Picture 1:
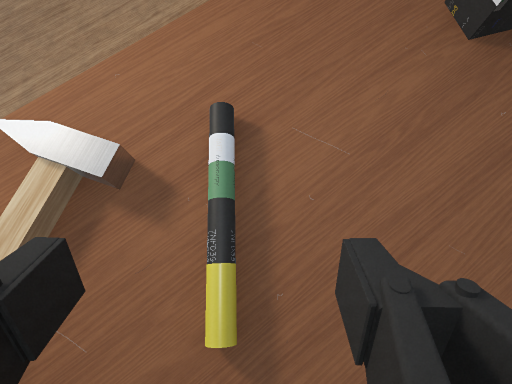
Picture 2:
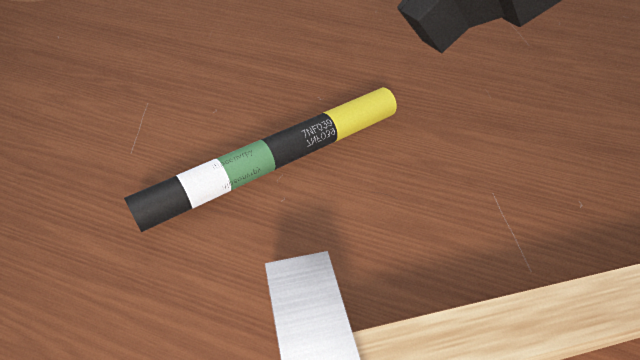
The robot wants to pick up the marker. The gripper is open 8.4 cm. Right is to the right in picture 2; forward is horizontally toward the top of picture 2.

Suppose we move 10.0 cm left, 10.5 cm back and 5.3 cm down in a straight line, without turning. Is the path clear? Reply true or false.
true
